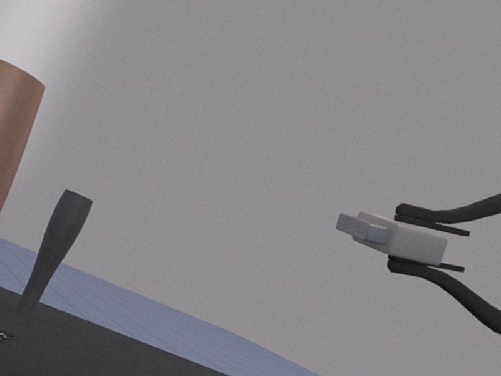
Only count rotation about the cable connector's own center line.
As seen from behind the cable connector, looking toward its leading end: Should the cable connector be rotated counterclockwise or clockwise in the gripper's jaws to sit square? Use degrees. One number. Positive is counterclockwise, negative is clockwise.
-10.2

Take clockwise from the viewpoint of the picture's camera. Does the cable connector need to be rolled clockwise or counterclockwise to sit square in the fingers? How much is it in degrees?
10.2° counterclockwise

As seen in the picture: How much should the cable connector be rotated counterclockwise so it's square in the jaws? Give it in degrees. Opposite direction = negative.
10.2
